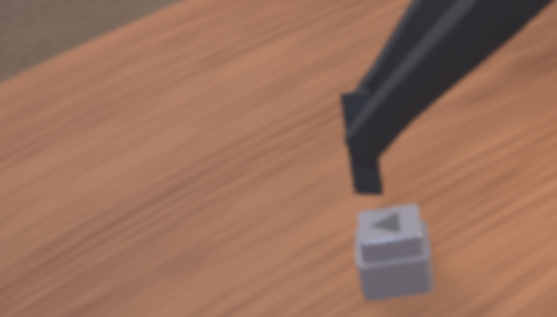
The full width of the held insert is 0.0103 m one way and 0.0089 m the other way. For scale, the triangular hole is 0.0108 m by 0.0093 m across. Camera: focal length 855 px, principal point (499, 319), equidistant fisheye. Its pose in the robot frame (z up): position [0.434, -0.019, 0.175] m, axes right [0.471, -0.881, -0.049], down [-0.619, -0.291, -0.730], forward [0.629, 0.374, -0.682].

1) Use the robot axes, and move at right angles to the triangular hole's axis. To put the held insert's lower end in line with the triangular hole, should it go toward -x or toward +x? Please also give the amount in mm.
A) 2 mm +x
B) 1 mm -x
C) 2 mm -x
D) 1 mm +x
A
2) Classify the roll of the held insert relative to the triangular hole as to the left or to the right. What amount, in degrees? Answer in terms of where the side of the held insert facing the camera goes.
Hard to tell from this view: probably between 22 degrees left and 7 degrees right. A closer look or another angle would help.
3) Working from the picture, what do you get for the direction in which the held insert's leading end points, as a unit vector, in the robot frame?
[-0.27, -0.20, -0.94]
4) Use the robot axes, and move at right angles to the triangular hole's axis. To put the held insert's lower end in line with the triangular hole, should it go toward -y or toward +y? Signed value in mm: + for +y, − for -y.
-3
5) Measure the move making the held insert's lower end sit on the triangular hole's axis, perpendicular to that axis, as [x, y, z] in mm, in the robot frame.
[1.6, -2.6, 0.0]
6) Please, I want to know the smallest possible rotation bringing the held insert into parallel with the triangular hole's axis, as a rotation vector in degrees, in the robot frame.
[11, -16, 0]
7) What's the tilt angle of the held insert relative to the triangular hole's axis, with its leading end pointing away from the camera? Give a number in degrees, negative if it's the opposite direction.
-19
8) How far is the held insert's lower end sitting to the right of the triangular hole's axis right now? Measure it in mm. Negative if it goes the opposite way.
-3
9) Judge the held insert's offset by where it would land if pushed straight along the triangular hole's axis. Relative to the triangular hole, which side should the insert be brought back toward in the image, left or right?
Right
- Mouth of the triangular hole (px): (388, 222)
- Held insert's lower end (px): (373, 192)
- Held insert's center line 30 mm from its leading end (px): (359, 93)
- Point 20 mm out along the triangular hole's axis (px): (380, 168)
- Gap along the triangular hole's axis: 12 mm
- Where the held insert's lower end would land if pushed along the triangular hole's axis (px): (379, 223)
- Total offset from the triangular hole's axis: 3 mm
